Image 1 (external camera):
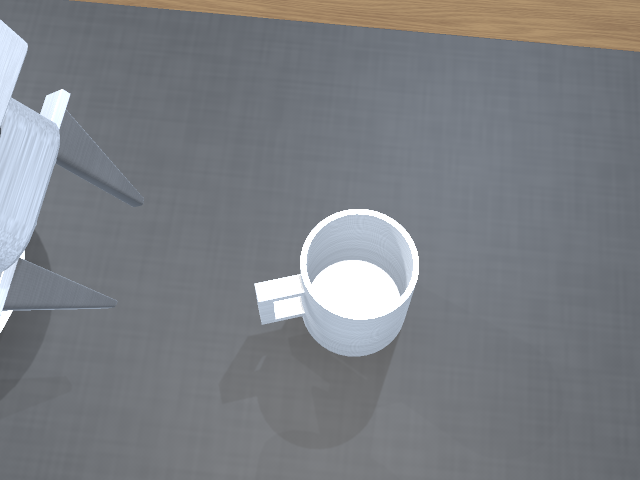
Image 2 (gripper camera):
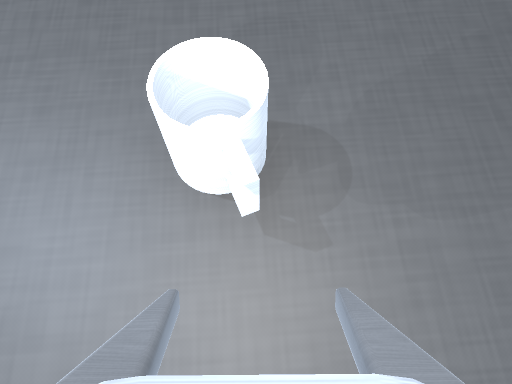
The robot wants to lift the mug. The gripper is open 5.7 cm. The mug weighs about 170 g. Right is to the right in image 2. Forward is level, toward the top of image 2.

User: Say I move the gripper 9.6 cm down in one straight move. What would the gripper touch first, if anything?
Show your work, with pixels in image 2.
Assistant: Path of the gripper's tip: [257, 299] to [257, 329]
Height above the table: 10.8 cm to 1.2 cm
Nothing is in the way.
Answer: Nothing
